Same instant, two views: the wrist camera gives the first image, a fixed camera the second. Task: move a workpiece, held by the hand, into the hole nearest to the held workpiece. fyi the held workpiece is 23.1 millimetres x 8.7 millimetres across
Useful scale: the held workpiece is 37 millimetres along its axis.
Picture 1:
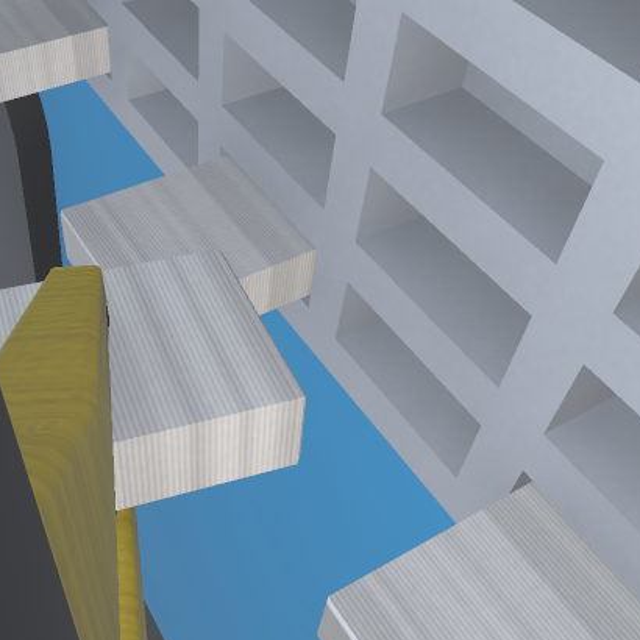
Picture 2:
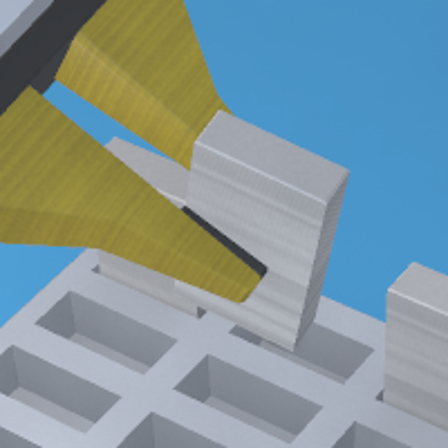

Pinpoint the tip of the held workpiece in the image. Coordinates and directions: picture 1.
x=258, y=348
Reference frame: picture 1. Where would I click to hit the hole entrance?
x=432, y=274
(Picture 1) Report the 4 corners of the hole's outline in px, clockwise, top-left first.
x=370, y=166, x=532, y=316, x=498, y=388, x=355, y=241
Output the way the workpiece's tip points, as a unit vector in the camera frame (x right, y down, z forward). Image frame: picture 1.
[0.95, -0.21, 0.24]
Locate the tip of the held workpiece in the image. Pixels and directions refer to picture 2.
x=244, y=307
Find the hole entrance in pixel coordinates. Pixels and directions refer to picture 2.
x=247, y=397
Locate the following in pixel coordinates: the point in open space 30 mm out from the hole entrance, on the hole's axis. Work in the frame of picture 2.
x=242, y=272
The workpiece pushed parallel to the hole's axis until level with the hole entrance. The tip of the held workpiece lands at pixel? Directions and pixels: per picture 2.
x=248, y=397
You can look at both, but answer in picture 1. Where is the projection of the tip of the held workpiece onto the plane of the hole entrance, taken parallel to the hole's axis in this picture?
x=432, y=274
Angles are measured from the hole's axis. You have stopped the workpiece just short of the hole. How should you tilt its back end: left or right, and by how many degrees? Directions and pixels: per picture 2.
Left, 9°
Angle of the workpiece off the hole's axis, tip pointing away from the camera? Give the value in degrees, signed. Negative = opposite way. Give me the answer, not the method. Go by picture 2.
+8
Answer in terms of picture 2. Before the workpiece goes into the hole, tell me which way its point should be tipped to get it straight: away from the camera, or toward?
Toward
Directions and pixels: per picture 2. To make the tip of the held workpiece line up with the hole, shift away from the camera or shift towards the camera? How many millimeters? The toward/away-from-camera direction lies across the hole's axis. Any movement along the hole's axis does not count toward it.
0.0 mm
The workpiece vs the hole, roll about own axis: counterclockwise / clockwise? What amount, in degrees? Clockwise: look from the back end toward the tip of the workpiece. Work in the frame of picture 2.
8 degrees counterclockwise
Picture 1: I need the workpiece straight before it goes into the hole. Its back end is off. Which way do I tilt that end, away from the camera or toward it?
Toward the camera.
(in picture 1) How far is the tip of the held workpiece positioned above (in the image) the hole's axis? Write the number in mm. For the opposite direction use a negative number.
0.0
